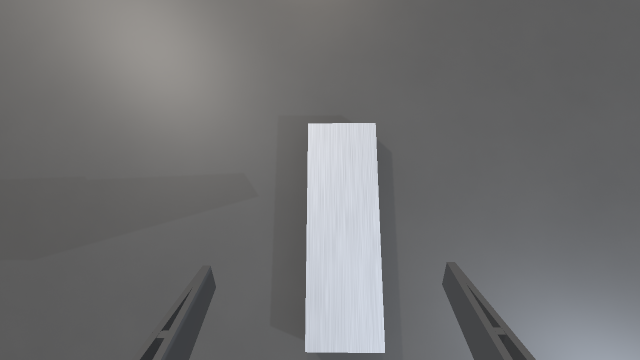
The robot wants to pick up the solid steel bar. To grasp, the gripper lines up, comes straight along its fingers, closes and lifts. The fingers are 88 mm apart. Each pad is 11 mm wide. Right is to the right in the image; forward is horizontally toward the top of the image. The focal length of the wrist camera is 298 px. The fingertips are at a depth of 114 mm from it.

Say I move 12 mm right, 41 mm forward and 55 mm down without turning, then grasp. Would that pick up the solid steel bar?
No.

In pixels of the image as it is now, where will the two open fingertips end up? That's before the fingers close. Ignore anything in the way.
(273, 196) and (422, 193)

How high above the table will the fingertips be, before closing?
22 mm

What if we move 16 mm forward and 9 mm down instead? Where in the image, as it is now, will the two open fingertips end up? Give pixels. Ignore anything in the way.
(223, 236) and (431, 232)

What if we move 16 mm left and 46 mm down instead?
(215, 269) and (381, 266)

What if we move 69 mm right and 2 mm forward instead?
(393, 270) and (629, 267)

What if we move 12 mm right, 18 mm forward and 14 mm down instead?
(255, 231) and (456, 228)
